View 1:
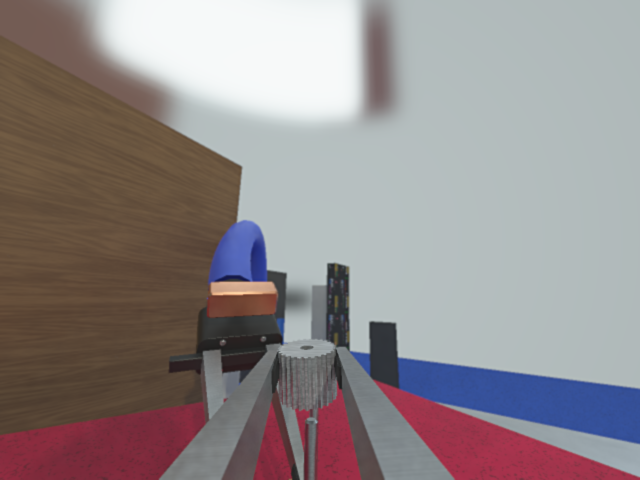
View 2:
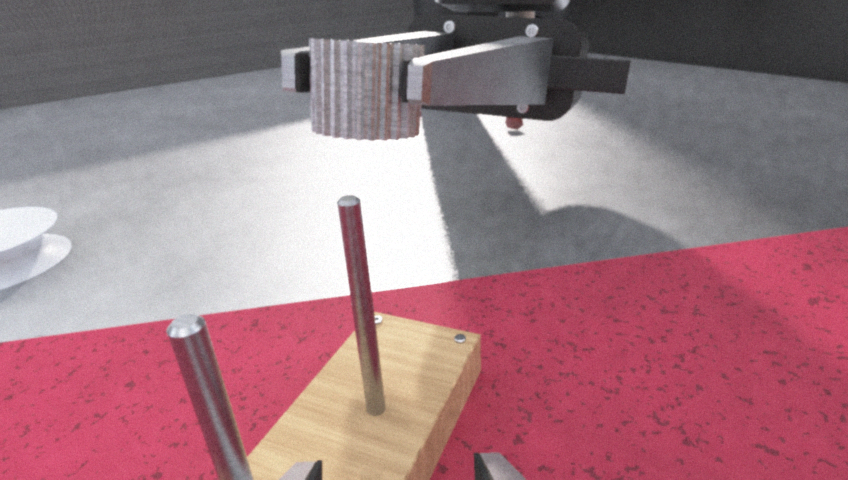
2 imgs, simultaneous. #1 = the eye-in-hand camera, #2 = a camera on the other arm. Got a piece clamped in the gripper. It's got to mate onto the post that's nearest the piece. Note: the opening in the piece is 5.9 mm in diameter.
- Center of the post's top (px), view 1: (311, 419)
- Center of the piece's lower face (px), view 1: (308, 394)
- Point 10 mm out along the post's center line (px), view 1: (311, 394)
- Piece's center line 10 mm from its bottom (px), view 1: (307, 370)
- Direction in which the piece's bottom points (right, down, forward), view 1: [0.03, 1.00, -0.07]
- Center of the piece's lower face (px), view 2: (366, 131)
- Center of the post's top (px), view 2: (348, 197)
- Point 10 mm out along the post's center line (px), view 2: (342, 156)
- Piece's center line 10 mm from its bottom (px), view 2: (366, 87)
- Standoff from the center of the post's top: 13.0 mm
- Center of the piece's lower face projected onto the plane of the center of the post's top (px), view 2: (371, 183)
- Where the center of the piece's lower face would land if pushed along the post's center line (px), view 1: (307, 428)
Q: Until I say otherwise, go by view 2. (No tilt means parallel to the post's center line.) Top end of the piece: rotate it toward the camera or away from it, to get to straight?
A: Toward
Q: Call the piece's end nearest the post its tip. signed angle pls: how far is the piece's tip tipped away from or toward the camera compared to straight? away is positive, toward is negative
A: -6°
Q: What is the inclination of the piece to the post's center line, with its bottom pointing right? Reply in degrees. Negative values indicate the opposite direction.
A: -7
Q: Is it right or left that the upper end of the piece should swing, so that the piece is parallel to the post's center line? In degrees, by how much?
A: 7° left
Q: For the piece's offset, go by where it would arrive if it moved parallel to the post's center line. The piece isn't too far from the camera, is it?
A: Yes, it is.
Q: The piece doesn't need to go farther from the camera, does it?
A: No, it doesn't.
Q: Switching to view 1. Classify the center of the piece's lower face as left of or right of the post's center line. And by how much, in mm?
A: 1.6 mm left
